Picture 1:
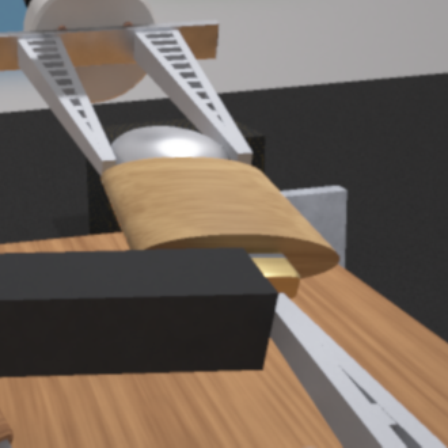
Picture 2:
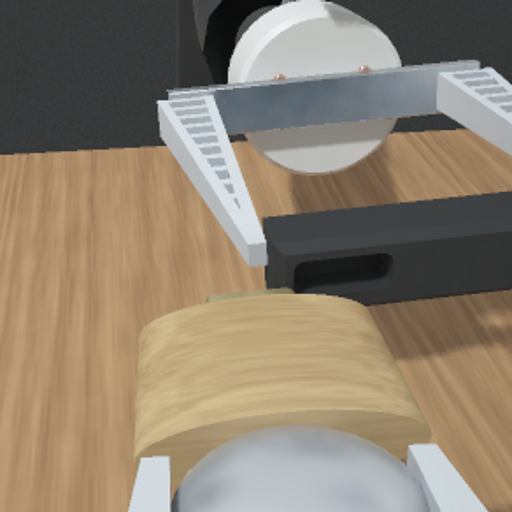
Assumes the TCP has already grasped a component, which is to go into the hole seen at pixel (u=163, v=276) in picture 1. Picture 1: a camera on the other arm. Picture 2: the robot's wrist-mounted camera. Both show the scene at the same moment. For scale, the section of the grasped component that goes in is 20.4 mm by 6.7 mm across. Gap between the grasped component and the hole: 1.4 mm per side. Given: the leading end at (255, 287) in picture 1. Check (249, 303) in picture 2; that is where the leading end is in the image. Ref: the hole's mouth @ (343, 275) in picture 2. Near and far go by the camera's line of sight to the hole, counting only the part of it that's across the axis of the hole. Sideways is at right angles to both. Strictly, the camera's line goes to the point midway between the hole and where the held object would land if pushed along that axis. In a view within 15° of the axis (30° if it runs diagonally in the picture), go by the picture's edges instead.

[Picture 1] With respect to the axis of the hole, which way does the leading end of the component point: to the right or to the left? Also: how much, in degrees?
Left, 2.4 degrees

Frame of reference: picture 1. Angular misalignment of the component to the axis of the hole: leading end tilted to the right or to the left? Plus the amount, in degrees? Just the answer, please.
Left, 2.4 degrees

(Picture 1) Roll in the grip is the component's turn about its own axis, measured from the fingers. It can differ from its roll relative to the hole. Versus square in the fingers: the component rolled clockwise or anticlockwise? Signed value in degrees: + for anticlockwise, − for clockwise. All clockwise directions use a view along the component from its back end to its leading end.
3.9
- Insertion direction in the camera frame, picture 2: [-0.08, -0.35, 0.93]
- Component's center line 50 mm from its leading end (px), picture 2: (286, 465)
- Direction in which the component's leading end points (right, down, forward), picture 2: [-0.04, -0.34, 0.94]
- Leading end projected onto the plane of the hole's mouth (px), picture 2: (249, 302)
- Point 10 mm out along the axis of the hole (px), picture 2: (356, 299)

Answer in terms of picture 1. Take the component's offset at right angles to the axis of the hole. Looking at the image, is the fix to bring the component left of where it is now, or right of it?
The fix is to bring it left.

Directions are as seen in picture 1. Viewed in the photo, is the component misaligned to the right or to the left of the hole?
Right

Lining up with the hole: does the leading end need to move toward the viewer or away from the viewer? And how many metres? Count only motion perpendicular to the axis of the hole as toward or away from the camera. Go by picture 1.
Toward, 0.0155 m
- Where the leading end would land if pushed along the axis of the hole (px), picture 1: (257, 289)
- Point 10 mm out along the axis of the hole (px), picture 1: (148, 247)

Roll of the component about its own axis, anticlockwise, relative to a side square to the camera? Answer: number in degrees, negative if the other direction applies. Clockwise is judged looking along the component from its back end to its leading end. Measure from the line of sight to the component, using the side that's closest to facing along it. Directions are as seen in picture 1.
35.7

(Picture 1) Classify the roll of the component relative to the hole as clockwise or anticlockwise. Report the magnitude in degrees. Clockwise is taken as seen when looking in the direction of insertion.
Anticlockwise, 0.5 degrees

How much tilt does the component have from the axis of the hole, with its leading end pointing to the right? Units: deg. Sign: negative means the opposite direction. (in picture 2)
1.5
